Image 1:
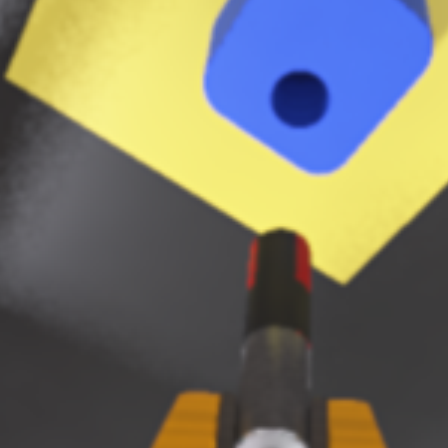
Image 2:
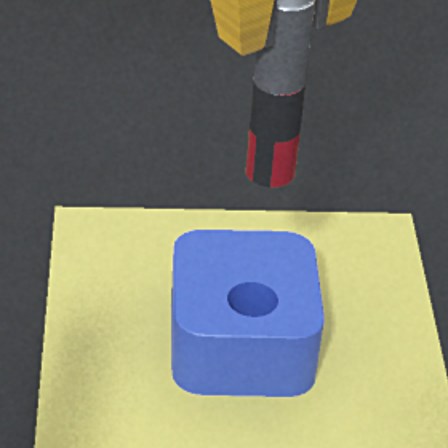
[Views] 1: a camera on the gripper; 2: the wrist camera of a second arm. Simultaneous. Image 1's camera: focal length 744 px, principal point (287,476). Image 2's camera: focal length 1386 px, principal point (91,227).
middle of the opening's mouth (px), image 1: (300,100)
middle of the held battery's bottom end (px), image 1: (281,251)
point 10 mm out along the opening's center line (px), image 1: (299,127)
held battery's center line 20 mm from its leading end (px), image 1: (277,333)
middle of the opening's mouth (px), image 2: (252,299)
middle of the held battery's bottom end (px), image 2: (270,173)
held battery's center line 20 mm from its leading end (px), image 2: (278,96)
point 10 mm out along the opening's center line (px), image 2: (255,267)
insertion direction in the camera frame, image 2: [0.00, 0.76, 0.65]
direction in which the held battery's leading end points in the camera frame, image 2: [0.00, 0.76, 0.65]
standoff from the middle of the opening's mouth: 42 mm
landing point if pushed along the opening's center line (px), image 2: (255,313)
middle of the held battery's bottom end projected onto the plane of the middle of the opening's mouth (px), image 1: (287,120)

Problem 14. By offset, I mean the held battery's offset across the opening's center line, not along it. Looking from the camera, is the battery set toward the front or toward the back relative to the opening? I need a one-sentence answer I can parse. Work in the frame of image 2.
It is set toward the front.

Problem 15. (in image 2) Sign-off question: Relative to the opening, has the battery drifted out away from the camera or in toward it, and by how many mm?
In toward the camera, 5 mm

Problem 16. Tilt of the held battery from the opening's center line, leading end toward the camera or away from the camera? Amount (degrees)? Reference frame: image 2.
0 deg
